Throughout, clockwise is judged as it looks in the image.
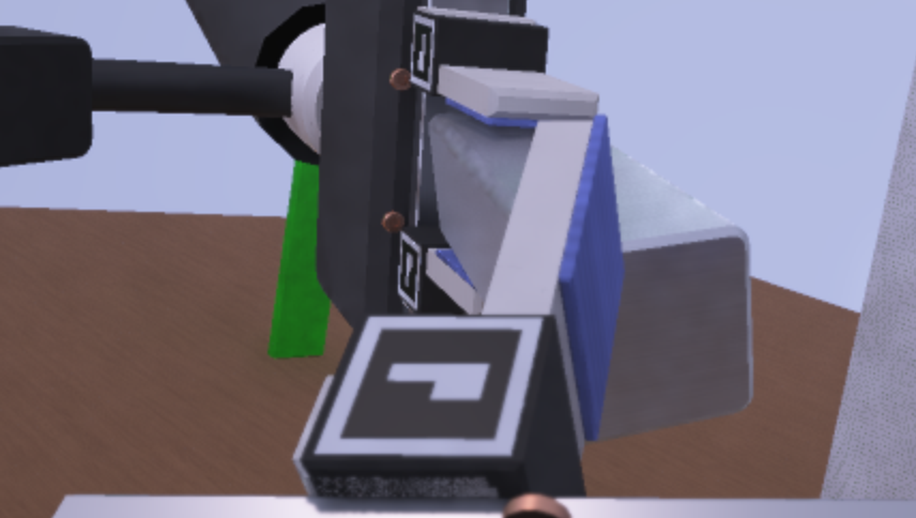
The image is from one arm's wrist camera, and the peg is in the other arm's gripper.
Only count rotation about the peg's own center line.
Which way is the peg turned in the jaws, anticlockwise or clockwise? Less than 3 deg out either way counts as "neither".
anticlockwise

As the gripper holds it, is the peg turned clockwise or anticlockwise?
anticlockwise
